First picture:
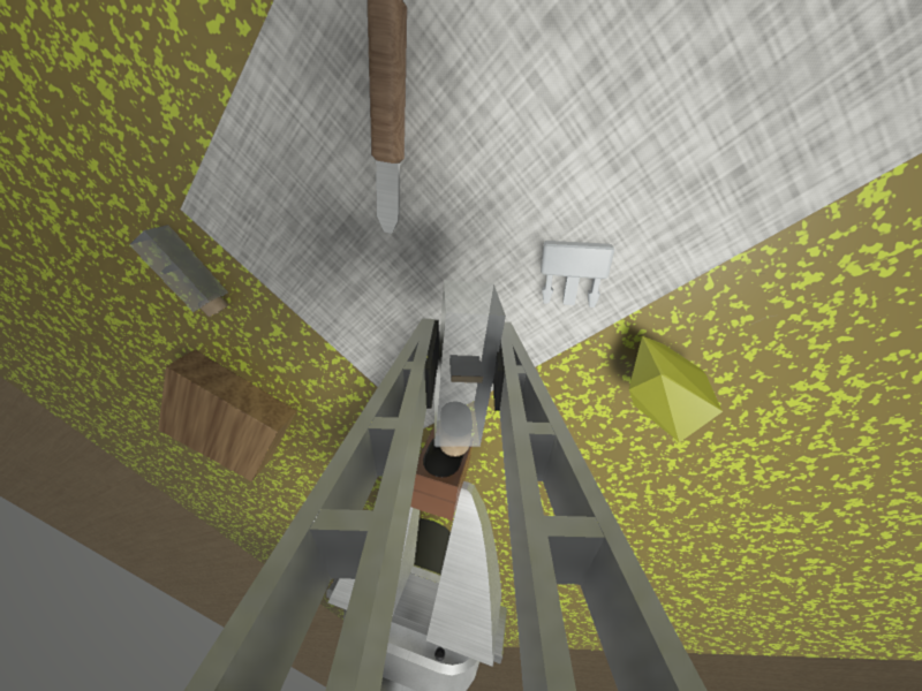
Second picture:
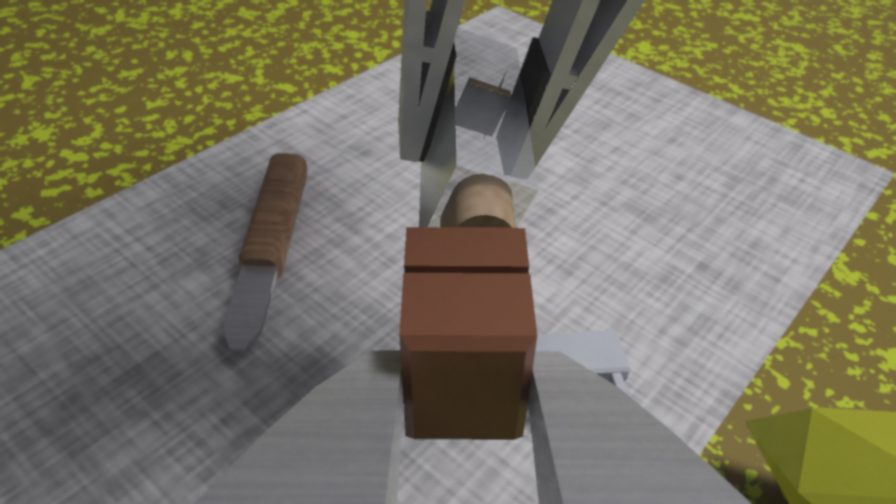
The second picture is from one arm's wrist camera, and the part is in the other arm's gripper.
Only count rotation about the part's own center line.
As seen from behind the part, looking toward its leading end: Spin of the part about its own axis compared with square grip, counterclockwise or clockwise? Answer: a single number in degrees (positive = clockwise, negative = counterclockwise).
-6
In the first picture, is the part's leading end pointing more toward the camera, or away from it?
Away
